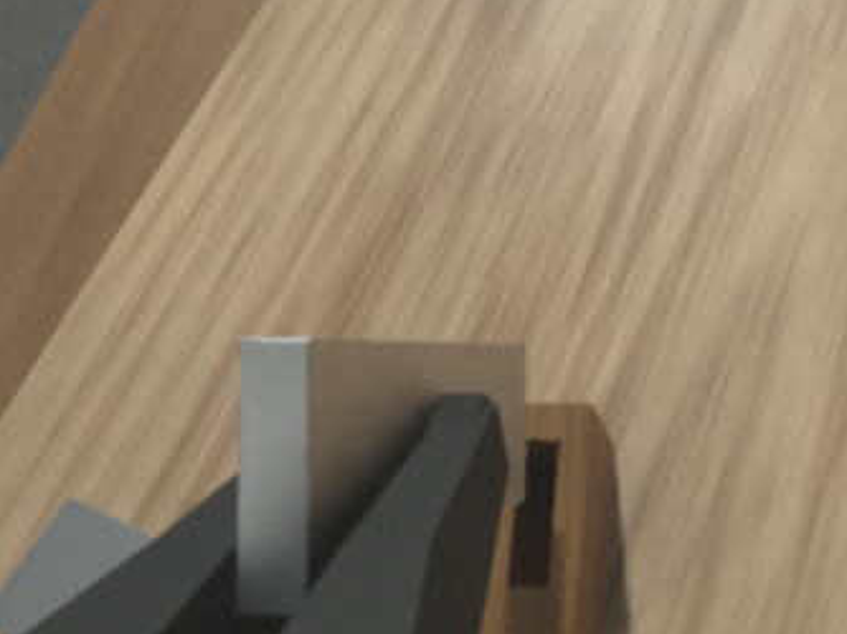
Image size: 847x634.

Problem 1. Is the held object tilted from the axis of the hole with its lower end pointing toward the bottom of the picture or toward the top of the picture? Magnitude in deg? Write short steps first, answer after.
Lower end at [506, 421]
50 mm back along its center line: [378, 452]
If it were straight, that would be at [407, 303]
The difference has a component of 141.2 px toward the bottom of the picture
At about 7.75 px/mm, that's 141.2 / 7.75 = 18.2 mm
Its rear end leans asin(18.2 / 50) = 21° that way, so its lower end points toward the top of the picture
So: 21° up
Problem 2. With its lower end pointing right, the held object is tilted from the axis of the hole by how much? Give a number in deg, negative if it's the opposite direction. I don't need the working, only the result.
2
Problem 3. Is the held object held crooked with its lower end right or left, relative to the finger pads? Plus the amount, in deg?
1° right
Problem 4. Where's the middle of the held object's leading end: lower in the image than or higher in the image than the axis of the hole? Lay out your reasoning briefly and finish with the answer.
Lower end at [506, 421], hole at [534, 511]
Gap along the axis ≈ 16.6 mm
Pushed straight in, it lands at [528, 447]
Its miss has a component of 63.7 px toward the top of the picture
Scale that way ≈ 5.25 px/mm
Offset = 63.7 / 5.25 = 12.1 mm
So: higher
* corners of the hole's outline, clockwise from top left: [521, 439], [560, 439], [547, 586], [506, 586]
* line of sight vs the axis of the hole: 18°
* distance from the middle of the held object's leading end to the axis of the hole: 12.4 mm
